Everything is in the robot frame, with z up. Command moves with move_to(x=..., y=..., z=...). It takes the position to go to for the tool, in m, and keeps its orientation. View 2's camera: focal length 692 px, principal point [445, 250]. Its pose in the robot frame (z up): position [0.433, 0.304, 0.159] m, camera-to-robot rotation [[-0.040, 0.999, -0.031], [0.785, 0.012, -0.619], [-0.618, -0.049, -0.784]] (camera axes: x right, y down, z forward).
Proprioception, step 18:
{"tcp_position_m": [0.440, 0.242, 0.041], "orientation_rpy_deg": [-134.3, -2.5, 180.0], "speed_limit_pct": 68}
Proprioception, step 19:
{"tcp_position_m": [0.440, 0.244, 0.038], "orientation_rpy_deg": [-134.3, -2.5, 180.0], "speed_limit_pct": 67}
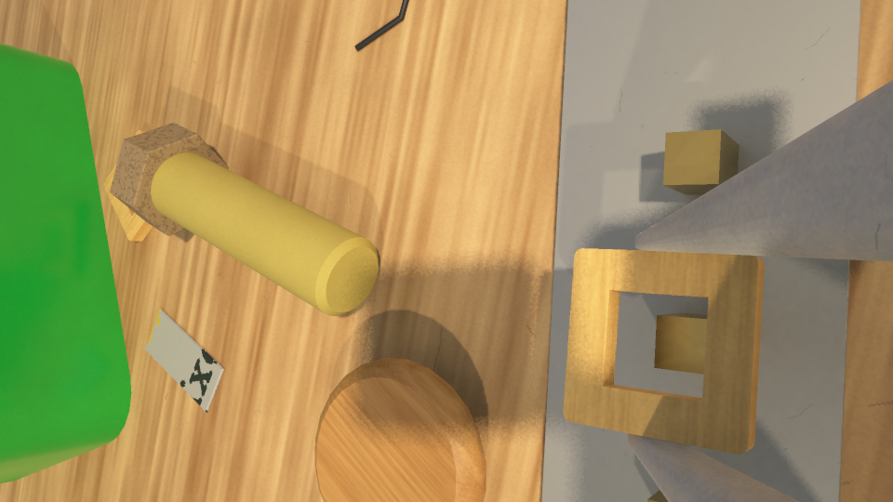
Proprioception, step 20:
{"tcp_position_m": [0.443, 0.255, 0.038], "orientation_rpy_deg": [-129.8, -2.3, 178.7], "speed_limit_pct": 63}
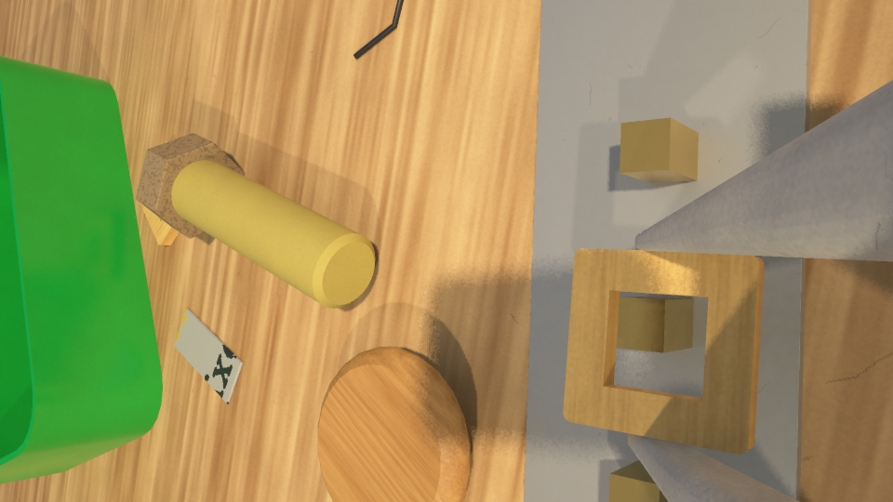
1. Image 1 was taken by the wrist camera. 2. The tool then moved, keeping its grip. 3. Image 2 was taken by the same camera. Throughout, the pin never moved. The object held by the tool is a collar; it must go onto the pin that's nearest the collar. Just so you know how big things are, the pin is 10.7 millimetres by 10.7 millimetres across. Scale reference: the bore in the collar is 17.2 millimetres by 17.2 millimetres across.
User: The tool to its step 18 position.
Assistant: move_to(x=0.440, y=0.242, z=0.041)
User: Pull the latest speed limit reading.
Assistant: 63%
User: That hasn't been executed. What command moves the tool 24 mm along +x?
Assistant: move_to(x=0.467, y=0.255, z=0.038)
